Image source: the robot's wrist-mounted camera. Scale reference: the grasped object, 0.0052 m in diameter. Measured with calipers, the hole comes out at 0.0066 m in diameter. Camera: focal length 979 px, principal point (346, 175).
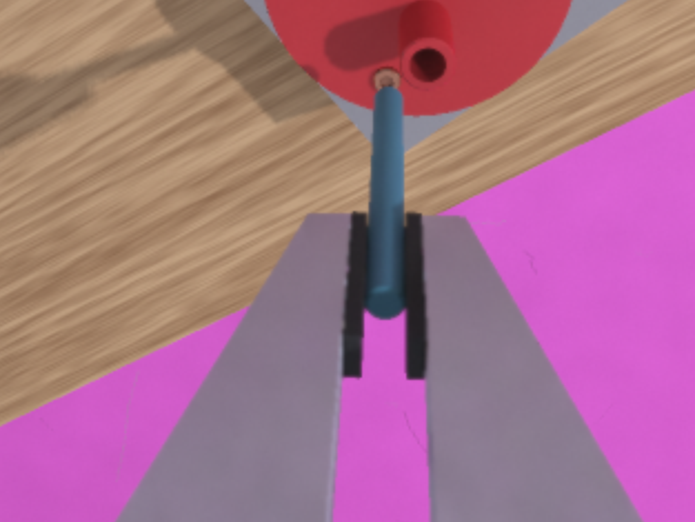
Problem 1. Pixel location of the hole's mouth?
(427, 65)
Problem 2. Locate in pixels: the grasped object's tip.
(388, 98)
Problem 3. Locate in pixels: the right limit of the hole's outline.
(446, 64)
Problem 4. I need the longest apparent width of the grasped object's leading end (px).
24
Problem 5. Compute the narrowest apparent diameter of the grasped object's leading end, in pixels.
21
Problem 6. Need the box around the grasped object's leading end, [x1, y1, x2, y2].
[376, 87, 400, 109]
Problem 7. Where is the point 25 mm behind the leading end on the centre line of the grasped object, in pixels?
(387, 164)
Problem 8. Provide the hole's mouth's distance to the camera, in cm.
17.7 cm
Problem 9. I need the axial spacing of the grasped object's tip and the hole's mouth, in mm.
2
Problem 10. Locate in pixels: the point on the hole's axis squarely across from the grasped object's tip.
(428, 69)
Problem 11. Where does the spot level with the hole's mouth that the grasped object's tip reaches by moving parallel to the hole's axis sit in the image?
(388, 94)
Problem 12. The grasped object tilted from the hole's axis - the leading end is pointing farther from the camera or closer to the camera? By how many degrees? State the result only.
0°
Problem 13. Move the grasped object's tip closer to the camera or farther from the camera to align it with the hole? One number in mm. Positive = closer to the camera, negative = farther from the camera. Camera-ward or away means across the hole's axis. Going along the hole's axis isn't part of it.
+5
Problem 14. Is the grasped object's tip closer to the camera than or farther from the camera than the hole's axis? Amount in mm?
5 mm farther
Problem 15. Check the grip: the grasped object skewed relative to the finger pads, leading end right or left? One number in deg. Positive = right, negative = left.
0
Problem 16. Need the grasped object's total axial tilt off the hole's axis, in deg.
0
